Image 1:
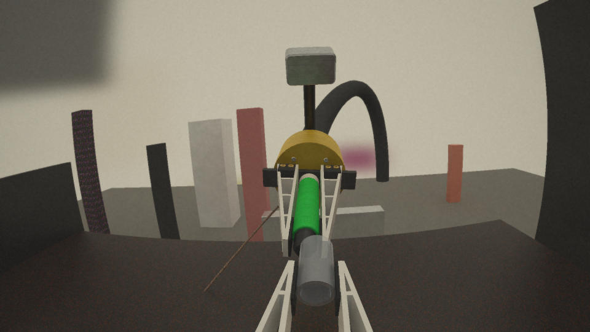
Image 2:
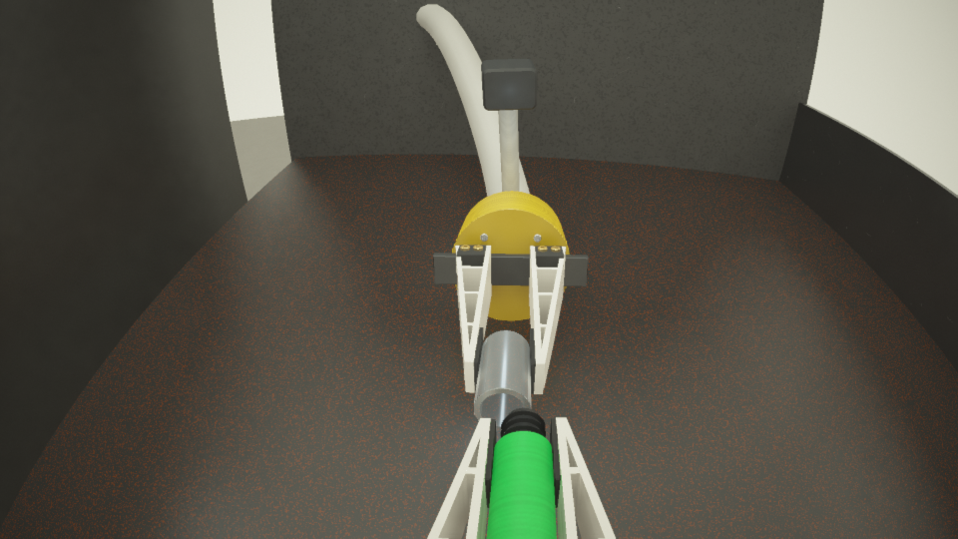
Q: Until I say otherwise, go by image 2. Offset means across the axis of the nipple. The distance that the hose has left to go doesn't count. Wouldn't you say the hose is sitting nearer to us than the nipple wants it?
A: Yes
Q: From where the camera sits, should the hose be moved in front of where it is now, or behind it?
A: behind
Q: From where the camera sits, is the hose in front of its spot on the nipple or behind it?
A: in front
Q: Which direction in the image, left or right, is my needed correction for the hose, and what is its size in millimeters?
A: Right, 8 mm
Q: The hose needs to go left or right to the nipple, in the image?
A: Right
